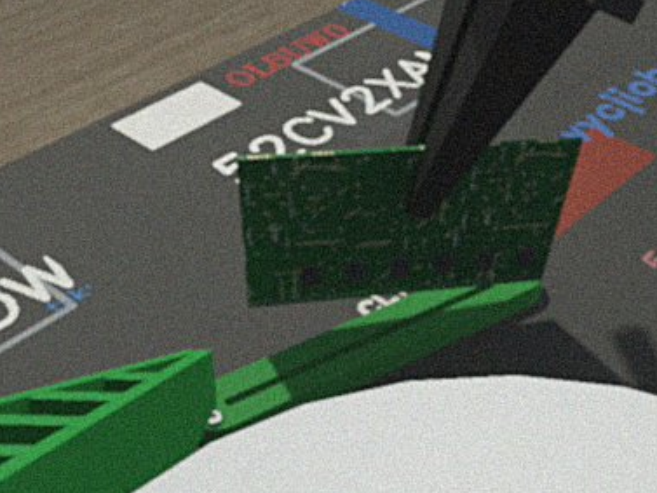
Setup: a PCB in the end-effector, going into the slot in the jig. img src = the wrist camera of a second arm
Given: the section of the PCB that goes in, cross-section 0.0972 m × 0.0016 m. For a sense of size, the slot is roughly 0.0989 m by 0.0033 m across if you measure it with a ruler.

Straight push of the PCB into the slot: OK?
No. Tilt the PCB's back end 5° to the left and 11° further from the camera, pivoting on its bottom. Twist it 22° anticlockwise, as seen from its back end. Shift the PCB 11.3 mm to the left and 13.4 mm nearer to the camera. Then slide it straight in.
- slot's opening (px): (367, 339)
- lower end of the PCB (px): (400, 292)
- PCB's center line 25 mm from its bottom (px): (405, 243)
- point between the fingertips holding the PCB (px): (409, 203)
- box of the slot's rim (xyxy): [225, 282, 492, 405]
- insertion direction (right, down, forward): [-0.05, 0.72, 0.69]
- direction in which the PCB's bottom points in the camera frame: [-0.16, 0.57, 0.81]
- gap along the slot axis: 7.9 mm
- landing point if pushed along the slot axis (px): (400, 310)
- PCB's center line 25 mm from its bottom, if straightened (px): (397, 232)
